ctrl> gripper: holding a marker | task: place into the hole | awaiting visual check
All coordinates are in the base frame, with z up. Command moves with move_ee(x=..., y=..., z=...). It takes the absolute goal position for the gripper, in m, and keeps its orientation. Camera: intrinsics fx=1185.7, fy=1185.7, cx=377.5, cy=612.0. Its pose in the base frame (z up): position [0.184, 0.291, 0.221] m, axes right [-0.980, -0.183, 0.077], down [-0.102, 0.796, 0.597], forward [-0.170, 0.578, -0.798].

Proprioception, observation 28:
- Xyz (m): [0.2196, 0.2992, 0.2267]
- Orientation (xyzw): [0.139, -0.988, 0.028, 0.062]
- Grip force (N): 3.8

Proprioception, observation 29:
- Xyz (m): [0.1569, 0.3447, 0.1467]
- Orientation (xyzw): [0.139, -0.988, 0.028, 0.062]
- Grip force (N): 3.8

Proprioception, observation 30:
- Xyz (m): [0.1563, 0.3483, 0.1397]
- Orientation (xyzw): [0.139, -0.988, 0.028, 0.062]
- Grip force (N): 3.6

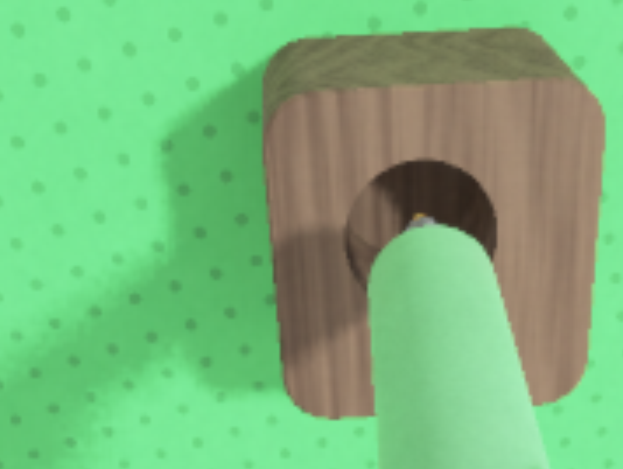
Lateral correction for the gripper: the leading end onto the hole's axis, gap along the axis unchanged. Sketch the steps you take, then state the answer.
Now at [0.1563, 0.3483, 0.1397]
Move by [-0.0009, 0.0031, 0.0000]
x: 0.1563 - 0.0009 = 0.1554
y: 0.3483 + 0.0031 = 0.3514
z: 0.1397 + 0.0000 = 0.1397
=> move_ee(x=0.1554, y=0.3514, z=0.1397)
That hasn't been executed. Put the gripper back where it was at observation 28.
move_ee(x=0.2196, y=0.2992, z=0.2267)
